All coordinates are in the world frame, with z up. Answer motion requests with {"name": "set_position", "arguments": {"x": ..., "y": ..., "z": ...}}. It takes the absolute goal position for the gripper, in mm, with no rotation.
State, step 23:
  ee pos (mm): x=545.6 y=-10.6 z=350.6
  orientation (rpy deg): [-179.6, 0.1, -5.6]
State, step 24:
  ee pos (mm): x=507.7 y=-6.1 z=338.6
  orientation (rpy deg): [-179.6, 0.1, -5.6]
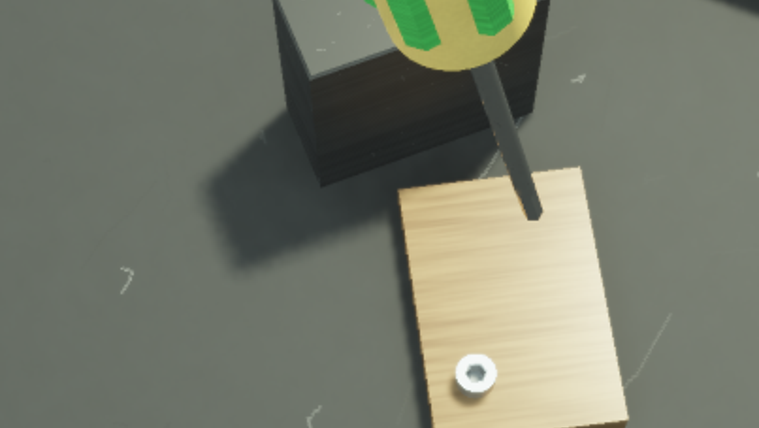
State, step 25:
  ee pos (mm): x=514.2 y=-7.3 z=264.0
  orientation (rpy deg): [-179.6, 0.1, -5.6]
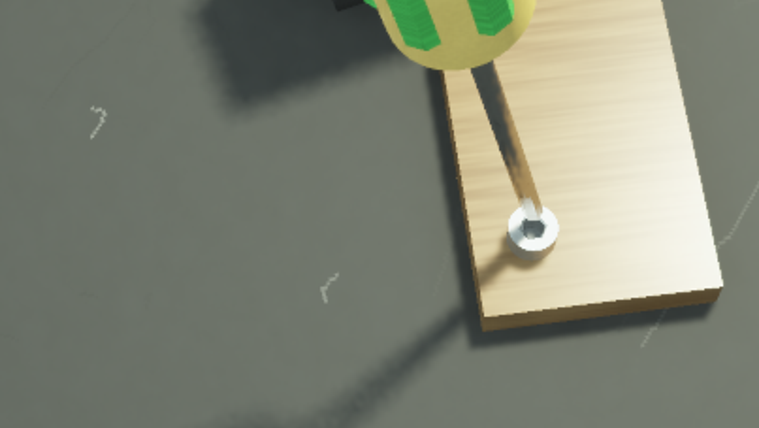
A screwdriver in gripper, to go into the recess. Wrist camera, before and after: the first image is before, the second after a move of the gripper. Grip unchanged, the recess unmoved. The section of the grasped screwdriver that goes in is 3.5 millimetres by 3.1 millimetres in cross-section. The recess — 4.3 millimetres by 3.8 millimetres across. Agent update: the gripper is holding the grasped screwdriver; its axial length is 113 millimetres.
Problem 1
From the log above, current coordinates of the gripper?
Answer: x=514.2 y=-7.3 z=264.0

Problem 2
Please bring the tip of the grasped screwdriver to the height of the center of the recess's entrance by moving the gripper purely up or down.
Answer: {"name": "set_position", "arguments": {"x": 514.2, "y": -7.3, "z": 261.3}}

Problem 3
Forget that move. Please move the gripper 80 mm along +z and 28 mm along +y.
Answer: {"name": "set_position", "arguments": {"x": 514.2, "y": 20.7, "z": 344.0}}

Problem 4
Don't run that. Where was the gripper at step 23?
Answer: x=545.6 y=-10.6 z=350.6
